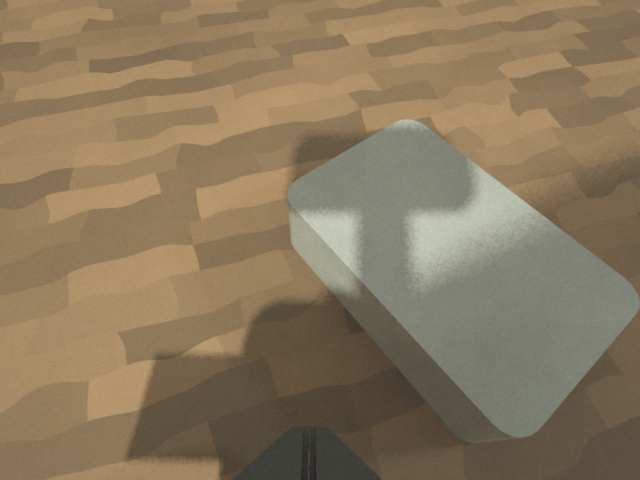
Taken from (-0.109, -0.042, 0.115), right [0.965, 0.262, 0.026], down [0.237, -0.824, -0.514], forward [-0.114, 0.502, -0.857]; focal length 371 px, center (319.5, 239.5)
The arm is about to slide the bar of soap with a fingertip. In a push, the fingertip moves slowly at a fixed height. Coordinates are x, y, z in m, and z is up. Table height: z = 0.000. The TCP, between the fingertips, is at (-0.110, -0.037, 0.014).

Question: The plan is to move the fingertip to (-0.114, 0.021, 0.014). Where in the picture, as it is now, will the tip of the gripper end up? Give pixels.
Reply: (345, 237)

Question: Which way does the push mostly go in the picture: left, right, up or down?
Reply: up

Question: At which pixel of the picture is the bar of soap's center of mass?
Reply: (437, 261)

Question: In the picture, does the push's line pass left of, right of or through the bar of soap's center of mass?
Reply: Left of it

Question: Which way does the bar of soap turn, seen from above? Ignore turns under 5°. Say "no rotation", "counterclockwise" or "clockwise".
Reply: clockwise

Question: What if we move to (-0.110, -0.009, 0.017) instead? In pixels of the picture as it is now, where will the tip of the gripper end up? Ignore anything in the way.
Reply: (337, 326)

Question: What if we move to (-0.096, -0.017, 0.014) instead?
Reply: (378, 372)
